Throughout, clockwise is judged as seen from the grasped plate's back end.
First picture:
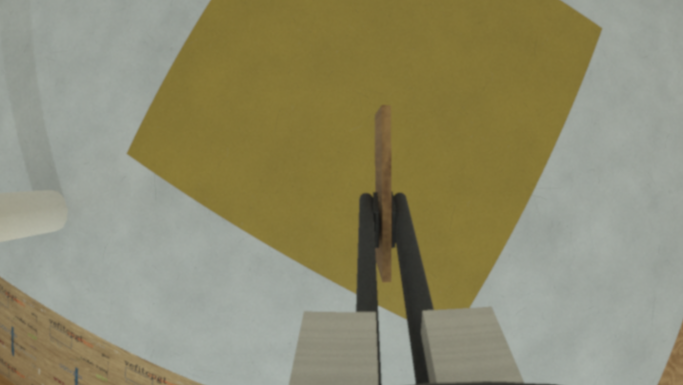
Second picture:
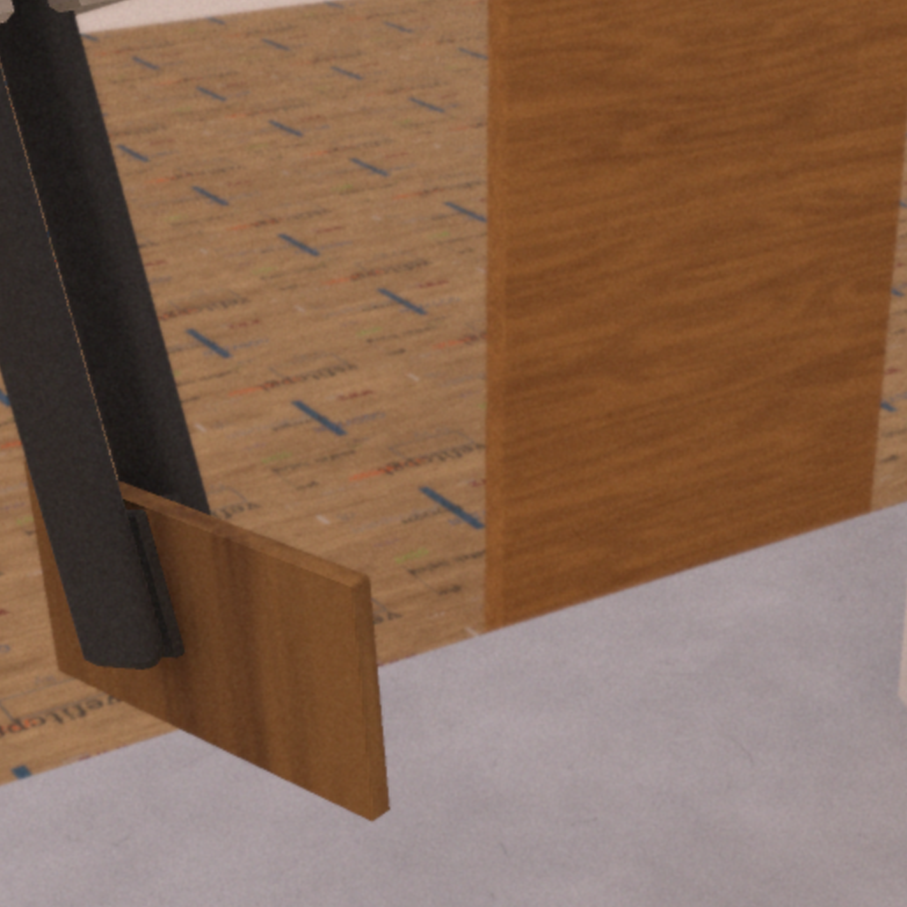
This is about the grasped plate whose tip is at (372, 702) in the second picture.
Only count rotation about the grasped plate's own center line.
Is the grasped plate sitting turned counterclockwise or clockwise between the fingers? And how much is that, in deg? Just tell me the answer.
Clockwise, 3°
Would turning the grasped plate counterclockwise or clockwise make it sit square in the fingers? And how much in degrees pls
Counterclockwise, 3°
